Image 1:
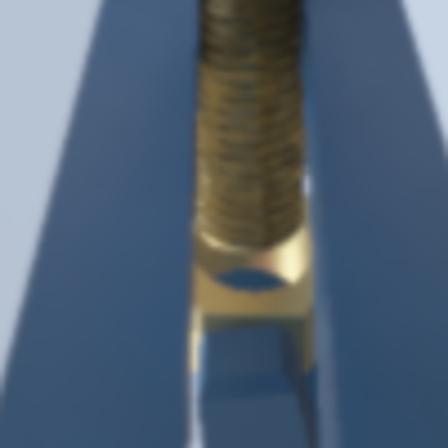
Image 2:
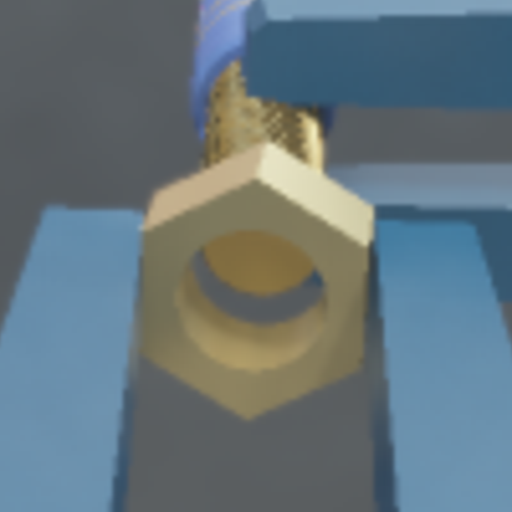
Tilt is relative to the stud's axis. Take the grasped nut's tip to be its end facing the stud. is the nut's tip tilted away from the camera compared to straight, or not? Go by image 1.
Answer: no
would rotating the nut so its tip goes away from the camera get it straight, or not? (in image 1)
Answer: yes
